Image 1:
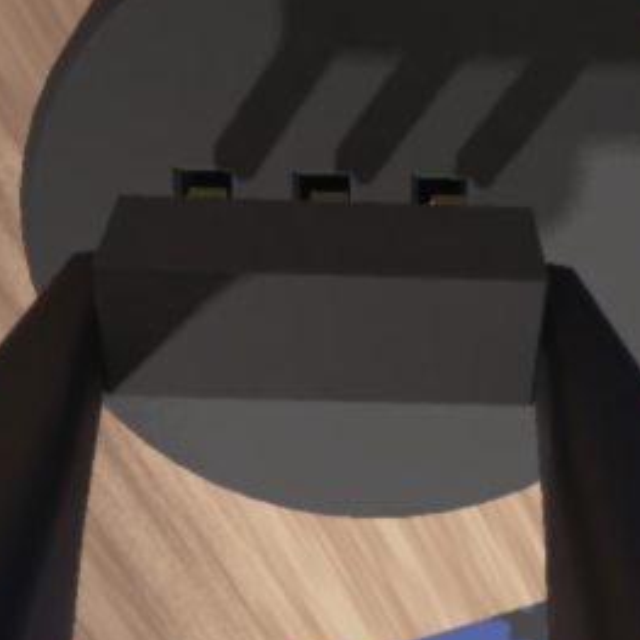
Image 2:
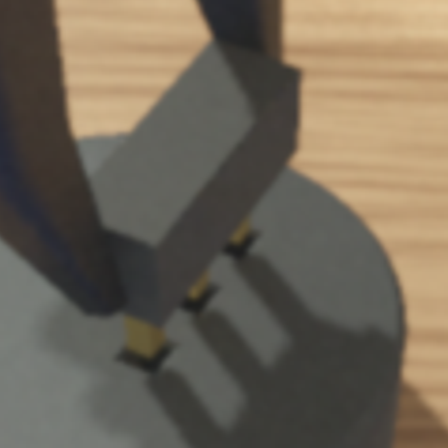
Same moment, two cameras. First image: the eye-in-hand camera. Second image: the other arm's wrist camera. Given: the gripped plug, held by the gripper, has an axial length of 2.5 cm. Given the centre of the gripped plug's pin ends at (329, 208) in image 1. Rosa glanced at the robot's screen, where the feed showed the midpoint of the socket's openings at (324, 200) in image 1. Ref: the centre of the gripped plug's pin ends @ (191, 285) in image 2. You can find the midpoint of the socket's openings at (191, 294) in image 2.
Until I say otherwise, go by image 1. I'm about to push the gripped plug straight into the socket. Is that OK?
Yes. It's lined up and straight, so slide it straight in.
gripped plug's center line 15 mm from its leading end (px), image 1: (324, 282)
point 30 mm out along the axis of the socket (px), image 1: (314, 361)
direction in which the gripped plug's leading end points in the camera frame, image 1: [-0.02, -0.54, 0.84]
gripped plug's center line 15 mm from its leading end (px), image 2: (187, 198)
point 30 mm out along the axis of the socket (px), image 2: (185, 111)
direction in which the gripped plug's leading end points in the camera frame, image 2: [-0.02, 0.58, 0.81]
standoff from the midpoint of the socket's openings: 2.3 mm
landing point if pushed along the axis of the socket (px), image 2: (191, 297)
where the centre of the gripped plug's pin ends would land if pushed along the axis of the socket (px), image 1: (329, 198)
